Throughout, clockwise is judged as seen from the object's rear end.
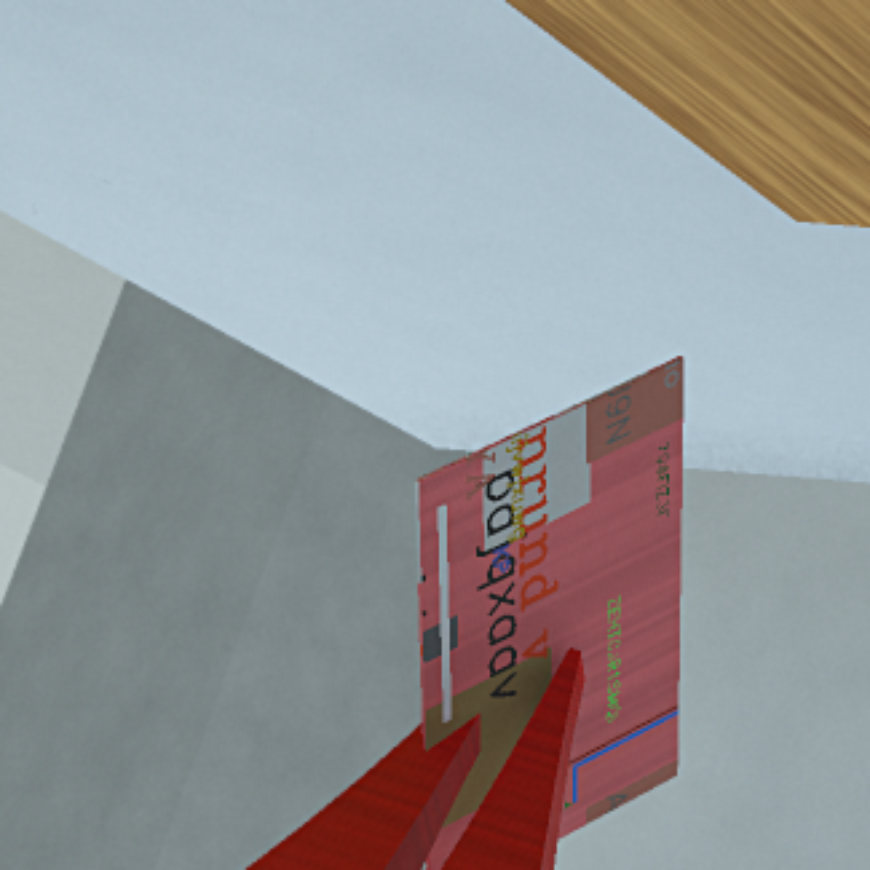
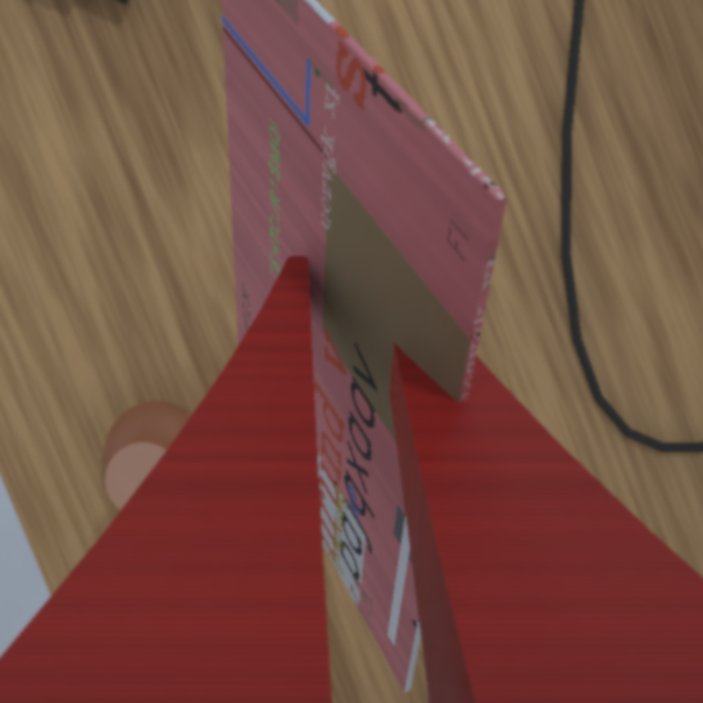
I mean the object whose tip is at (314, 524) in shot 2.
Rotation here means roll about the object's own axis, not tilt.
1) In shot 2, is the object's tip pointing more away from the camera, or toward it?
Away
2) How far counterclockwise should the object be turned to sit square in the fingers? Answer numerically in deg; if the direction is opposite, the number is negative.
-25
